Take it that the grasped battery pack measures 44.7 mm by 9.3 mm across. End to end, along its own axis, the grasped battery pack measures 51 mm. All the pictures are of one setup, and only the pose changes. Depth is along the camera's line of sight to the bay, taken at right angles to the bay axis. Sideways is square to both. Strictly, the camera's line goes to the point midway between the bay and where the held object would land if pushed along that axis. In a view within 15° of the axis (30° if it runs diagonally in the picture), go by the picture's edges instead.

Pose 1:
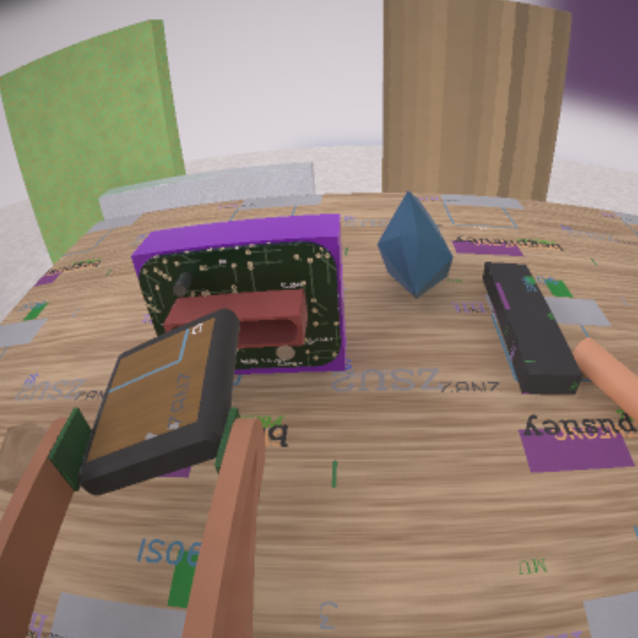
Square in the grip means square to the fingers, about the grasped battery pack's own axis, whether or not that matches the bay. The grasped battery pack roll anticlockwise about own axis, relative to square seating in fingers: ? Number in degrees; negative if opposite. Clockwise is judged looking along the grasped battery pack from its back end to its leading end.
15.9

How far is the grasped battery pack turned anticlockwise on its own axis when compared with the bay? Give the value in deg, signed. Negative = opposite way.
15.9

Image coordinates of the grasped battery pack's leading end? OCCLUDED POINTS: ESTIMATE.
(175, 340)

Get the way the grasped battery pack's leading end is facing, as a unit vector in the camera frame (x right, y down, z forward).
[-0.16, -0.72, 0.68]

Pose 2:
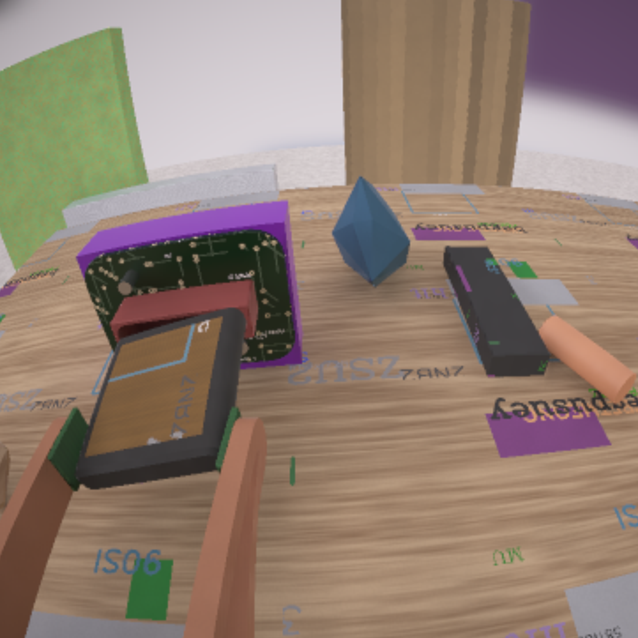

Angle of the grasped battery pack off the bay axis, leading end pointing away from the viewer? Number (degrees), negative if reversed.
-4.6

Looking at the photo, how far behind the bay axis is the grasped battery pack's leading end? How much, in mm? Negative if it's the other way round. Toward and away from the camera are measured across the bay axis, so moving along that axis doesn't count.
-4.1

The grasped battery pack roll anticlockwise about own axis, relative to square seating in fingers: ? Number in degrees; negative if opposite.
9.3

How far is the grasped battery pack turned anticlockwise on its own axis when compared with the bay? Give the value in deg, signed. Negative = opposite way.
9.9

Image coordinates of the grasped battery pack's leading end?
(179, 331)

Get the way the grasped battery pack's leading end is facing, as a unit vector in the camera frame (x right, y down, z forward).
[-0.10, -0.78, 0.62]
